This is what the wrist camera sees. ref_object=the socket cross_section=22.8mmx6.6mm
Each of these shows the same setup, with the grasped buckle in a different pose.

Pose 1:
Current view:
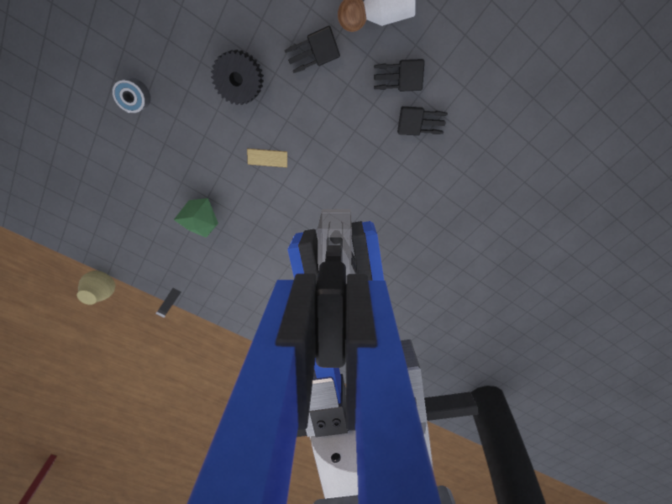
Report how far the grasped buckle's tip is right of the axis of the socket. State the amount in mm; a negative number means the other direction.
0.0
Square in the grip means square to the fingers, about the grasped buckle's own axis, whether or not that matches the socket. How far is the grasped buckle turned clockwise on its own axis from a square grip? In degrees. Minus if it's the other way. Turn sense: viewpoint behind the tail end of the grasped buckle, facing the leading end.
0
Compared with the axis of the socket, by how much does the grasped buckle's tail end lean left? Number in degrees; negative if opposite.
0
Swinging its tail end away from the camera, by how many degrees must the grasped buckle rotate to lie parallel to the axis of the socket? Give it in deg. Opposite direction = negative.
0
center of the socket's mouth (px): [334, 263]
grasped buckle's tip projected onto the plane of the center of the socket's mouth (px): [334, 263]

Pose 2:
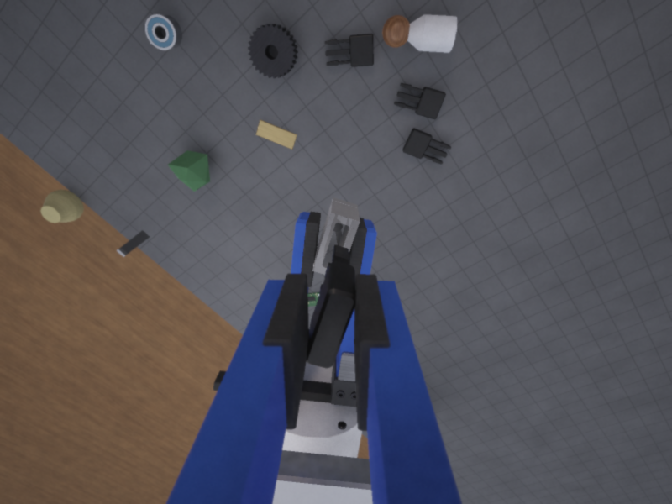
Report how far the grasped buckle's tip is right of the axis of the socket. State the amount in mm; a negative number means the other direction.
0.0
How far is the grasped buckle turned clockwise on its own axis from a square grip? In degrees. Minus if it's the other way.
17
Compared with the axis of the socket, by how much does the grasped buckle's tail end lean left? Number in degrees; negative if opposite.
0
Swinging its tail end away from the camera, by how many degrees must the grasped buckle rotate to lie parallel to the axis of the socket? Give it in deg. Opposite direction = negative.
0
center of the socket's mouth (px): [335, 246]
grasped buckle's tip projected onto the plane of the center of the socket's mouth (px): [335, 247]

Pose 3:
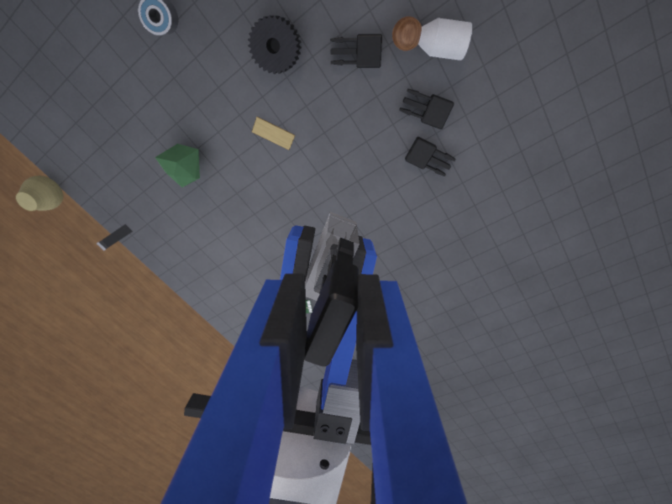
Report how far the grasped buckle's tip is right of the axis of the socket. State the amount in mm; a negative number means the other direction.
2.9
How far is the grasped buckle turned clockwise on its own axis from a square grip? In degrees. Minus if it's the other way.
21
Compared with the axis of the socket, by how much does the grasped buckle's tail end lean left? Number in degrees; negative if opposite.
2
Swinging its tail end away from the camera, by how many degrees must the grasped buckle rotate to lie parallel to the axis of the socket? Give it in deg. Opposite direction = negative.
-6
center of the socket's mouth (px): [329, 270]
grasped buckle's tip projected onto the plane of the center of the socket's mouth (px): [337, 258]

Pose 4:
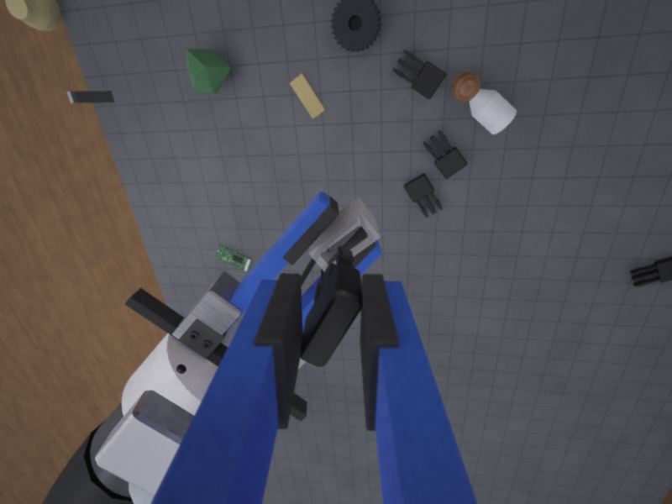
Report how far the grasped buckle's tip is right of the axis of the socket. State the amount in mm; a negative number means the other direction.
-4.0
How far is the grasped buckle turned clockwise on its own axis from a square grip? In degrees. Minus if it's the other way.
28
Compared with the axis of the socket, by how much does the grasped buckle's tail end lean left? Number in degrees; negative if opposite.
0
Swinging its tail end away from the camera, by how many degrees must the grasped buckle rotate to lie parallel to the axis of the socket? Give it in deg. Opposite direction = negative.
0
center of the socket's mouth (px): [344, 245]
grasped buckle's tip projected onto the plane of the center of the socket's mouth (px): [335, 251]

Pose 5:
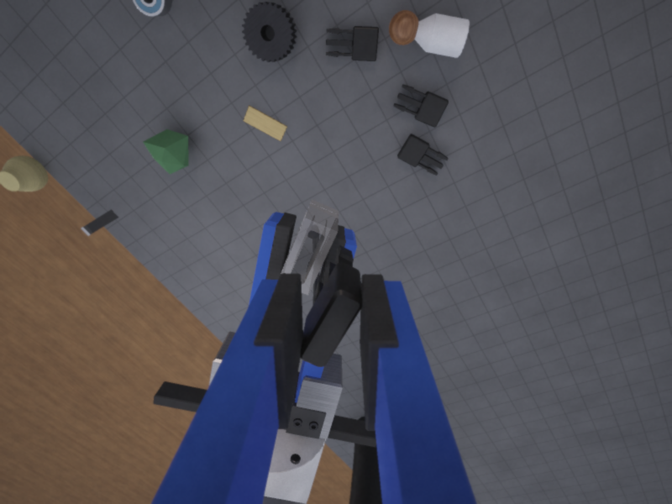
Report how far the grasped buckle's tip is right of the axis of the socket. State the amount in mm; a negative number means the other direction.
11.4
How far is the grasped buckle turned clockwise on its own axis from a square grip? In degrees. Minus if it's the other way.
27
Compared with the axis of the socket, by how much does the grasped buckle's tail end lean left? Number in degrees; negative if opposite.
0
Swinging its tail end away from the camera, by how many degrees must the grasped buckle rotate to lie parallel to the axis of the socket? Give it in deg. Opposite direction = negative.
0
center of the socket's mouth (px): [306, 258]
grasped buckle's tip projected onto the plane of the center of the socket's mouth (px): [334, 268]

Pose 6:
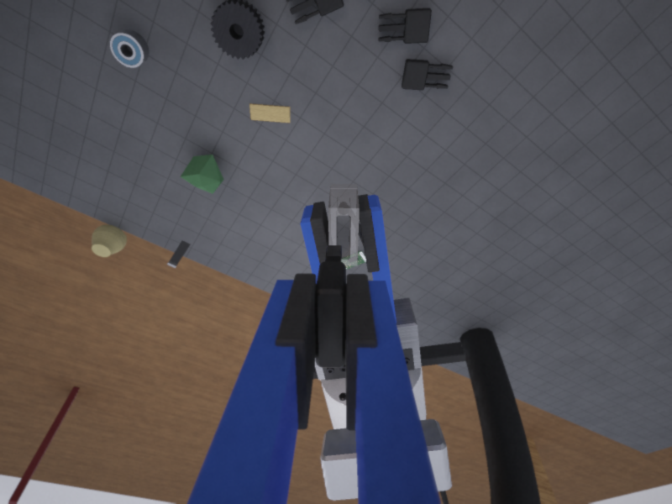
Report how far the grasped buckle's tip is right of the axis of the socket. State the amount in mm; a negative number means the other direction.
-3.7
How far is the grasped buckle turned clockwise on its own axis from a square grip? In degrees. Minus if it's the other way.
0
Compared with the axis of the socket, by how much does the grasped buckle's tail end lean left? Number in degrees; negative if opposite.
0
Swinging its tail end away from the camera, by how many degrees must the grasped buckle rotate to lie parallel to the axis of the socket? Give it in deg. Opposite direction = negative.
9
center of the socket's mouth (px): [343, 238]
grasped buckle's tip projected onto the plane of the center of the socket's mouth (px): [335, 237]
